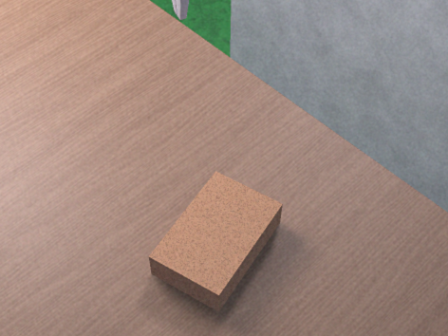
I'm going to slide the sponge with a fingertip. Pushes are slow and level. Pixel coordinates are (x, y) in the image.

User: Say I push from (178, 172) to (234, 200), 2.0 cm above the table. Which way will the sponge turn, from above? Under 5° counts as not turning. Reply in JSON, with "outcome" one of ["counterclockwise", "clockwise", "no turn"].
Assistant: {"outcome": "clockwise"}
